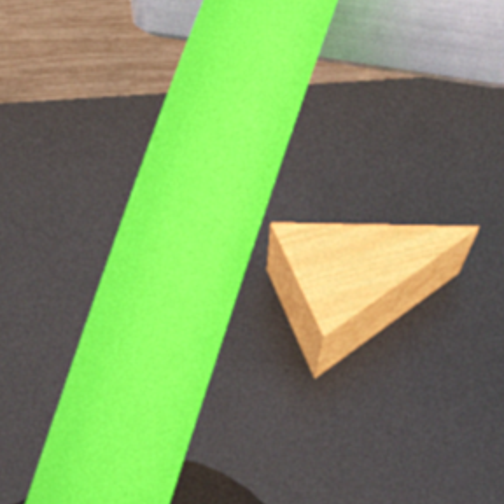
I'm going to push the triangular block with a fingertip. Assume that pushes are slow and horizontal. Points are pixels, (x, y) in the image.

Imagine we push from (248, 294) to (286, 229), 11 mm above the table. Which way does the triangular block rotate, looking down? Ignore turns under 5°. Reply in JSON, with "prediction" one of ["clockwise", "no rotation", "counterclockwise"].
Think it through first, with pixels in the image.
In the image, it goes mostly up.
The center of mass is at (353, 282). Projected to the push's height, it's at (351, 292).
The push's line passes left of the center of mass.
Pushing up, left of the center of mass, turns it clockwise.
Answer: {"prediction": "clockwise"}
